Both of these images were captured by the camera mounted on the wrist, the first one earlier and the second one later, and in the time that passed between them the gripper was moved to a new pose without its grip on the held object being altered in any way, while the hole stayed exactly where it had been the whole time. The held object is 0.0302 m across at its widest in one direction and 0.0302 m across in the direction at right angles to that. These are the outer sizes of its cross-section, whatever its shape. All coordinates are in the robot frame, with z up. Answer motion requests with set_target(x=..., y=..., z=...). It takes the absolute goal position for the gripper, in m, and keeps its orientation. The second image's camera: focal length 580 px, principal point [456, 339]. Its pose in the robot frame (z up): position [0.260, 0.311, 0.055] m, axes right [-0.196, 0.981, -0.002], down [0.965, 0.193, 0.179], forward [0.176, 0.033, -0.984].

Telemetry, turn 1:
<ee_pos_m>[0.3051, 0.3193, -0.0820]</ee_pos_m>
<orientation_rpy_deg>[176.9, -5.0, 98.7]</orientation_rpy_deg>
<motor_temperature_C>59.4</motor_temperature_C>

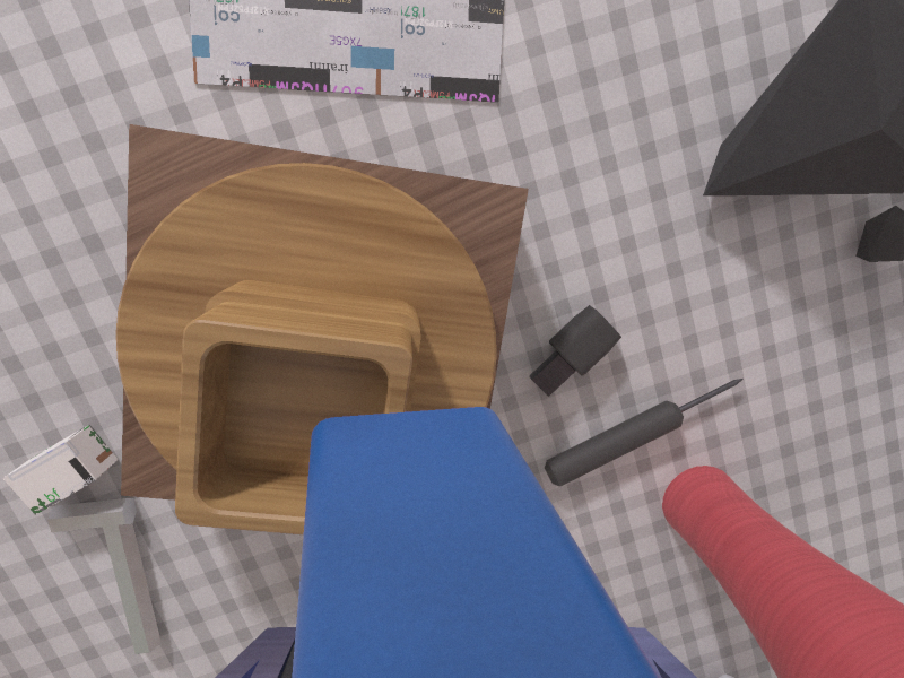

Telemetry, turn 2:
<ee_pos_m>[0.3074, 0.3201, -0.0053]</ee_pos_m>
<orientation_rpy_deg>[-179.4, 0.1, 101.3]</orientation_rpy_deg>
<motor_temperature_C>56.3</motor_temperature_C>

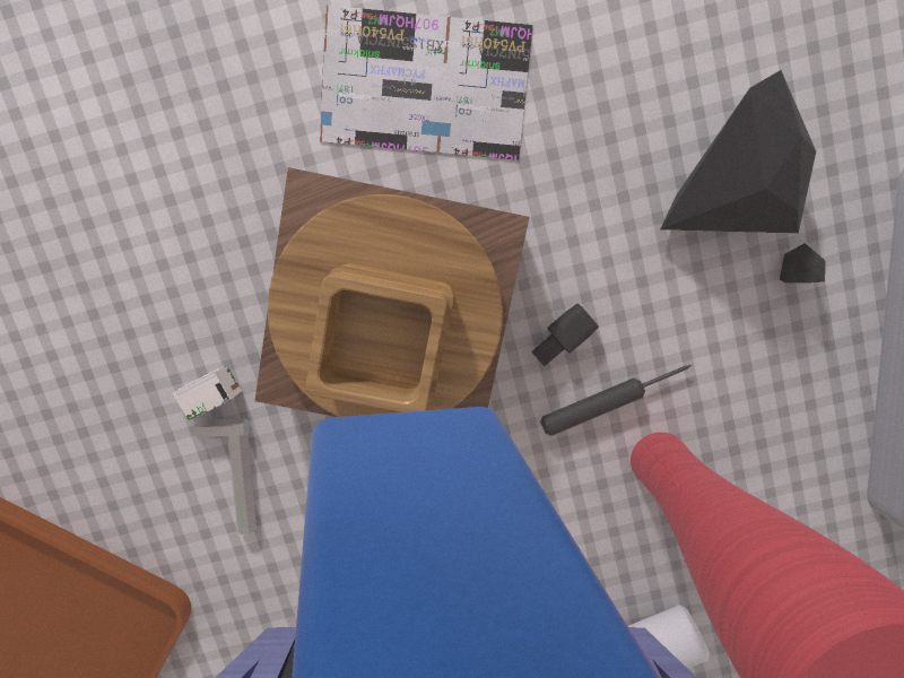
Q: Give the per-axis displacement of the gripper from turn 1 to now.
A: [0.0023, 0.0008, 0.0767]
